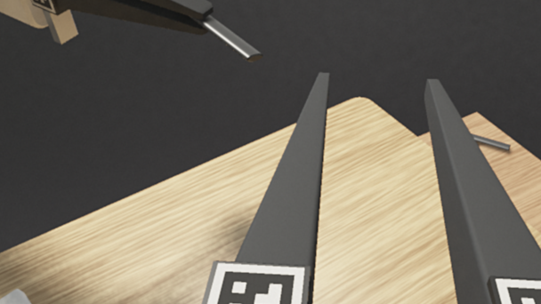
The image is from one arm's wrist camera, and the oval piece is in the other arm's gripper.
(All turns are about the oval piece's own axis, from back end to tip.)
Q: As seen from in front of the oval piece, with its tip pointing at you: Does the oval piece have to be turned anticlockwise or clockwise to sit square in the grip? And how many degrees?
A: Anticlockwise, 20°
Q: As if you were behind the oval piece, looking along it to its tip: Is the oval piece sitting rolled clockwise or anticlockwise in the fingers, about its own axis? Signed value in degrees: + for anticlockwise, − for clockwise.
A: +20
